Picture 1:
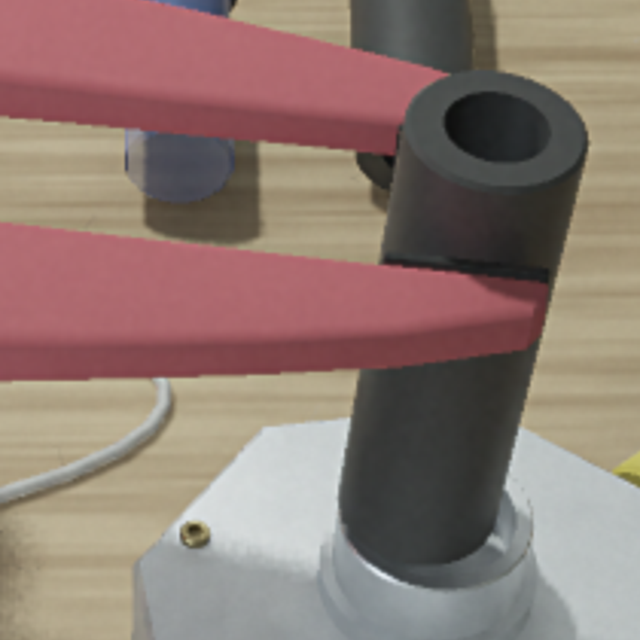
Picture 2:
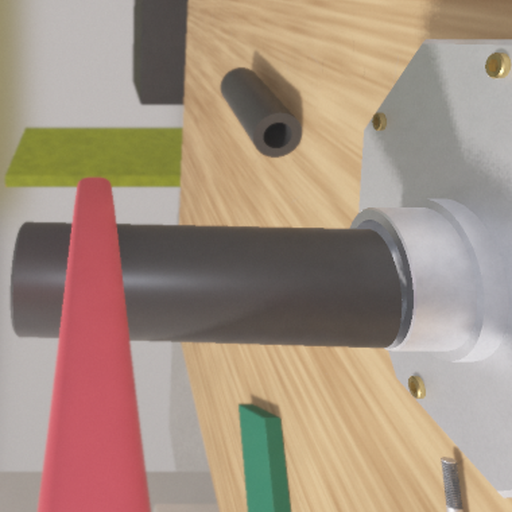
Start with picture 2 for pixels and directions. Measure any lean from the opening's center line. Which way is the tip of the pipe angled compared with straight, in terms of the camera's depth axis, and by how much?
Toward the camera, 2°
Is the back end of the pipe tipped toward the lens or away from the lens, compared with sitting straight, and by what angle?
Away from the lens, 2°
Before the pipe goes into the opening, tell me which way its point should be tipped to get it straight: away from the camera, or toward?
Away
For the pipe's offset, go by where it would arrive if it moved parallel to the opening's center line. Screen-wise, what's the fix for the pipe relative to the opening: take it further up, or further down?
Take it further up on the screen.
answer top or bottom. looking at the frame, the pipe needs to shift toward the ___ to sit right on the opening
top
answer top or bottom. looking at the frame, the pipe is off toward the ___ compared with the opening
bottom
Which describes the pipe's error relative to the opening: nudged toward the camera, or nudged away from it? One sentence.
It's nudged toward the camera.
